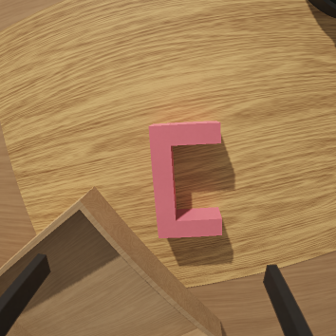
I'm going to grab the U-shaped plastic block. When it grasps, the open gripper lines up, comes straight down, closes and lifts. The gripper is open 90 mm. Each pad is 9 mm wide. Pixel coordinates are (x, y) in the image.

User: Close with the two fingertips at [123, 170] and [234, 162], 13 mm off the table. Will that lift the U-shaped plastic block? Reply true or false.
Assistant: true
